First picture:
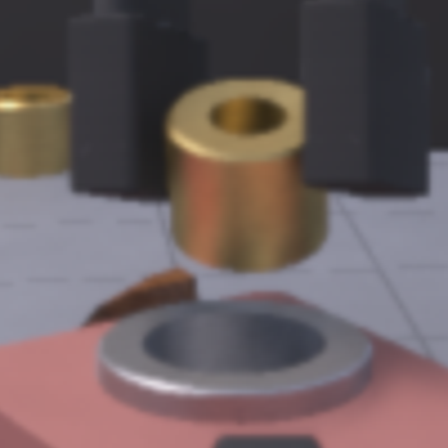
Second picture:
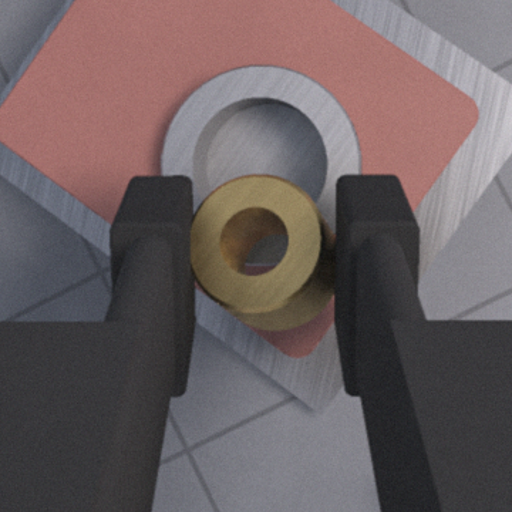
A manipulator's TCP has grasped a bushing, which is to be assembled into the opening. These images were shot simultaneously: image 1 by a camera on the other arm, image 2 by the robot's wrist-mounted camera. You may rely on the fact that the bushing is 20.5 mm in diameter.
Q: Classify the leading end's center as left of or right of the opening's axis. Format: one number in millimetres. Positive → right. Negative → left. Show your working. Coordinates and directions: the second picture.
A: Leading end at [276, 265], opening at [259, 164]
Gap along the axis ≈ 9.6 mm
Pushed straight in, it lands at [282, 262]
Its miss has a component of 23.2 px right
Scale that way ≈ 5.96 px/mm
Offset = 23.2 / 5.96 = 3.9 mm
Final answer: 3.9
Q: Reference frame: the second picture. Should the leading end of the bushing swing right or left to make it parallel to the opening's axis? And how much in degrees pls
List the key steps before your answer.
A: Leading end at [276, 265]
10 mm back along its center line: [263, 251]
If it were straight, that would be at [269, 269]
The difference has a component of 6.1 px left
At about 6.68 px/mm, that's 6.1 / 6.68 = 0.9 mm
Its rear end leans asin(0.9 / 10) = 5° that way, so its leading end points right
Final answer: left, 5 degrees
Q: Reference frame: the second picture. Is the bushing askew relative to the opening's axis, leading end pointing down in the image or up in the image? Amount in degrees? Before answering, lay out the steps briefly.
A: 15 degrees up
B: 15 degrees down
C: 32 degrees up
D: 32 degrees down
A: Leading end at [276, 265]
10 mm back along its center line: [263, 251]
If it were straight, that would be at [269, 269]
The difference has a component of 17.7 px up in the image
At about 6.75 px/mm, that's 17.7 / 6.75 = 2.6 mm
Its rear end leans asin(2.6 / 10) = 15° that way, so its leading end points down in the image
Final answer: B
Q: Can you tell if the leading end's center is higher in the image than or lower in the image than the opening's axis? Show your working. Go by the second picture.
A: Leading end at [276, 265], opening at [259, 164]
Gap along the axis ≈ 9.6 mm
Pushed straight in, it lands at [282, 262]
Its miss has a component of 97.4 px down in the image
Scale that way ≈ 6.01 px/mm
Offset = 97.4 / 6.01 = 16.2 mm
Final answer: lower
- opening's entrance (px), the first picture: [233, 341]
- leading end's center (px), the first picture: [249, 229]
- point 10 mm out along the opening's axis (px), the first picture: [233, 264]
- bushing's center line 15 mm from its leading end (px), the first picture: [248, 128]
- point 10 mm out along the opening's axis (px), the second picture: [251, 162]
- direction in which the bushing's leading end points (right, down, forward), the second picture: [0.21, 0.30, 0.93]
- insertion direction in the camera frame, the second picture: [0.13, 0.04, 0.99]
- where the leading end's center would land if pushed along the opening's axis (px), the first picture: [249, 299]
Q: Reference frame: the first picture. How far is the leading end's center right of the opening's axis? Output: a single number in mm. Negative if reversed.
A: 2.0
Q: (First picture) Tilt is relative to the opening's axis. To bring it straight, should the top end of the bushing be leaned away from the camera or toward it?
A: Lean it 16 degrees away from the camera.
